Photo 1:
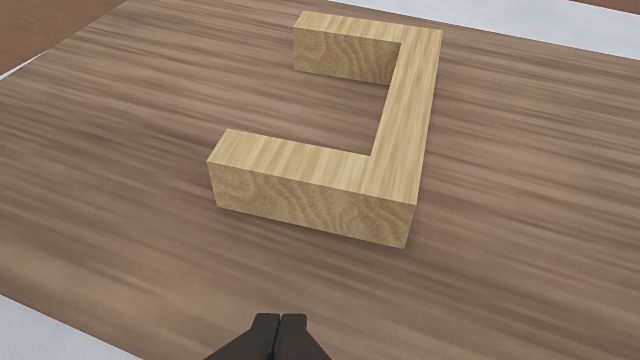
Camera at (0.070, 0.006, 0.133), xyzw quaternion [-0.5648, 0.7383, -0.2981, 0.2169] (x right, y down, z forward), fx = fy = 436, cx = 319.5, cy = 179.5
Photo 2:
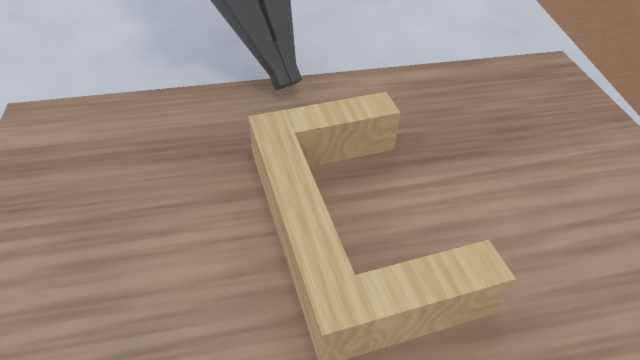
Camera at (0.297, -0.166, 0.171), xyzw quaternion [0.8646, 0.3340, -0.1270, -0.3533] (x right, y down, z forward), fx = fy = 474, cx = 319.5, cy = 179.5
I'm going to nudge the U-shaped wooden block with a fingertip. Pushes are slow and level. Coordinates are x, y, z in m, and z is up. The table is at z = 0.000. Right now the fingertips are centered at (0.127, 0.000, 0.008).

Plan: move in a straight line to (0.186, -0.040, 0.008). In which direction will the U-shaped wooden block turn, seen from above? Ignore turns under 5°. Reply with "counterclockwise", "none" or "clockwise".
none

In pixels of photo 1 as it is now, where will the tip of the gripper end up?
(346, 168)

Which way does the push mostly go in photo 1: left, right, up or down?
up

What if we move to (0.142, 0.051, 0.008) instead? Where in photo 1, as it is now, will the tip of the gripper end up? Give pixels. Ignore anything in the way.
(103, 325)
